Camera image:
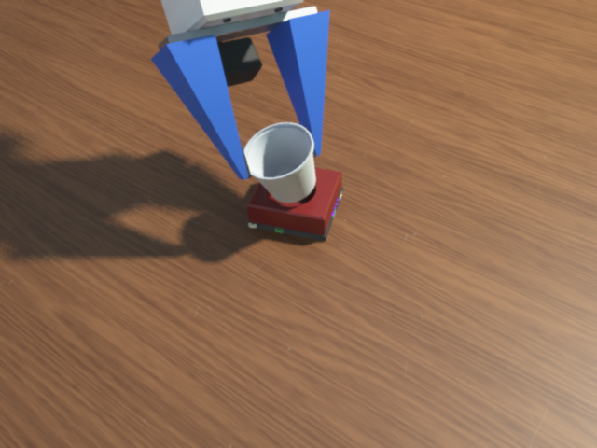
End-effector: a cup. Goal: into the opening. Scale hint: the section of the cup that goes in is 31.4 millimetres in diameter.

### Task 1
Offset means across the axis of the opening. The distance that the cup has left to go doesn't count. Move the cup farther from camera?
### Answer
Yes

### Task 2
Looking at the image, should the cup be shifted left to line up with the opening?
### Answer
Yes

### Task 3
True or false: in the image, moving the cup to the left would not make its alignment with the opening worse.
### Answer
True

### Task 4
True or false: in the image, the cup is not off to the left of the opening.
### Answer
True

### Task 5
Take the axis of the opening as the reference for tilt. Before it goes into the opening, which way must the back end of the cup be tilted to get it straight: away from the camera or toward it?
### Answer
The back end must be tilted 9° away from the camera.

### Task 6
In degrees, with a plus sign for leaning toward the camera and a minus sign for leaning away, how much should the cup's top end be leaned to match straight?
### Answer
-9°

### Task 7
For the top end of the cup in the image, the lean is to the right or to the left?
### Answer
left

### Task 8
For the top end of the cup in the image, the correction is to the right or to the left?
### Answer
right
